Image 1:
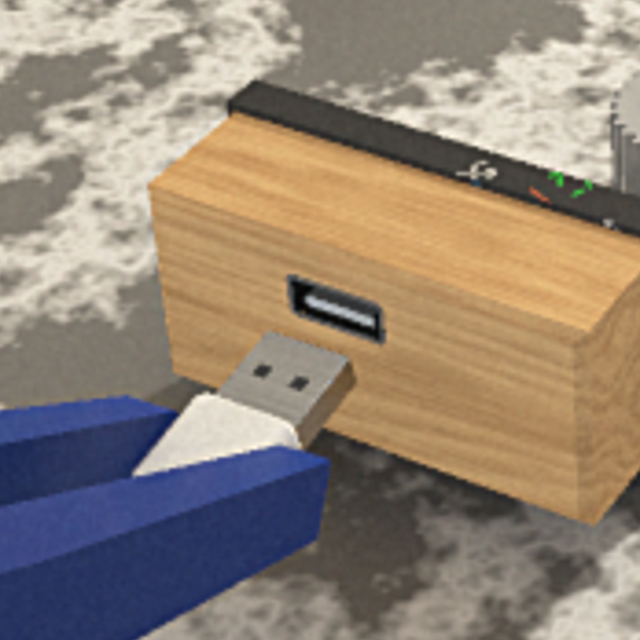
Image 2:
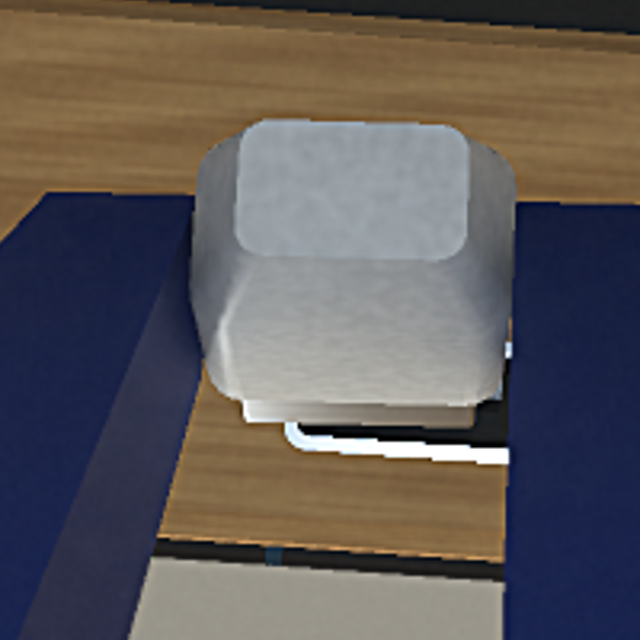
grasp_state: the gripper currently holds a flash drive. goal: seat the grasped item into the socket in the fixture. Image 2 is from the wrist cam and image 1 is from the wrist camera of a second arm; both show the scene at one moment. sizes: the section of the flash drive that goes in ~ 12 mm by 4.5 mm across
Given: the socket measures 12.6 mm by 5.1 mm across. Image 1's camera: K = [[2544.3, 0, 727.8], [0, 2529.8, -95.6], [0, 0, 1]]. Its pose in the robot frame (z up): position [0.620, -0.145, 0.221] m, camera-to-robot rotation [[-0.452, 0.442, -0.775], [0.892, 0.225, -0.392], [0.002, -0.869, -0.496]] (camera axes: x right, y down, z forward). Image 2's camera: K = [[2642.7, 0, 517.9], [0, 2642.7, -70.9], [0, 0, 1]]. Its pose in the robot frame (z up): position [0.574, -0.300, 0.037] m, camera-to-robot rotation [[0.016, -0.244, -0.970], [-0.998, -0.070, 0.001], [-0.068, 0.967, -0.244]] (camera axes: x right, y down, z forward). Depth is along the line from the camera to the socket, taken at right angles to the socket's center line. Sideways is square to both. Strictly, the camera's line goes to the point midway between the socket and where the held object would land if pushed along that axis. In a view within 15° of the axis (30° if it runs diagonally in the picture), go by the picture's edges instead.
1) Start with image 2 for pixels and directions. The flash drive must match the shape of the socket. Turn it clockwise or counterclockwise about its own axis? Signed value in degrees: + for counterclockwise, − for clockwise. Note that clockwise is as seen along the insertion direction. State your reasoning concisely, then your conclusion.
Across its tip, its midline runs from [245, 380] to [475, 386]
Matched to the socket, that would run from [245, 375] to [475, 391]
So it's rolled about 3° counterclockwise
Final answer: -3

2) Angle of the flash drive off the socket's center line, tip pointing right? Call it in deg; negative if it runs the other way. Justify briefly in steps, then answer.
Tip at [360, 383]
30 mm back along its center line: [352, 193]
If it were straight, that would be at [329, 327]
The difference has a component of 20.3 px right
At about 24.11 px/mm, that's 20.3 / 24.11 = 0.8 mm
Its rear end leans asin(0.8 / 30) = 2° that way, so its tip points left
Final answer: -2

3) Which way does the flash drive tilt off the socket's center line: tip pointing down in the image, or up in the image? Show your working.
Tip at [360, 383]
30 mm back along its center line: [352, 193]
If it were straight, that would be at [329, 327]
The difference has a component of 135.8 px up in the image
At about 24.09 px/mm, that's 135.8 / 24.09 = 5.6 mm
Its rear end leans asin(5.6 / 30) = 11° that way, so its tip points down in the image
Final answer: Down

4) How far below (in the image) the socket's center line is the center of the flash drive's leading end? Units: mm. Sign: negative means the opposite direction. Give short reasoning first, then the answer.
Tip at [360, 383], socket at [414, 396]
Gap along the axis ≈ 8.4 mm
Pushed straight in, it lands at [366, 395]
Its miss has a component of 1.2 px up in the image
Scale that way ≈ 18.33 px/mm
Offset = 1.2 / 18.33 = 0.1 mm
Final answer: -0.1
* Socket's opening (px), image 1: [335, 309]
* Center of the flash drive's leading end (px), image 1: [313, 355]
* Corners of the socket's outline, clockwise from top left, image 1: [290, 277], [378, 307], [381, 340], [294, 310]
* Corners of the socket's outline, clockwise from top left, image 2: [304, 342], [531, 358], [524, 451], [296, 435]
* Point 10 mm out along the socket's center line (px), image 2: [409, 382]
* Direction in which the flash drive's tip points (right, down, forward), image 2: [-0.04, 0.42, 0.91]
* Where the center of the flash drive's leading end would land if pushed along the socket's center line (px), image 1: [353, 314]

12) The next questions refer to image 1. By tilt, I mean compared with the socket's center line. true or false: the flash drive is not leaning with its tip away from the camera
true

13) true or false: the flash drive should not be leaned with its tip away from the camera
false
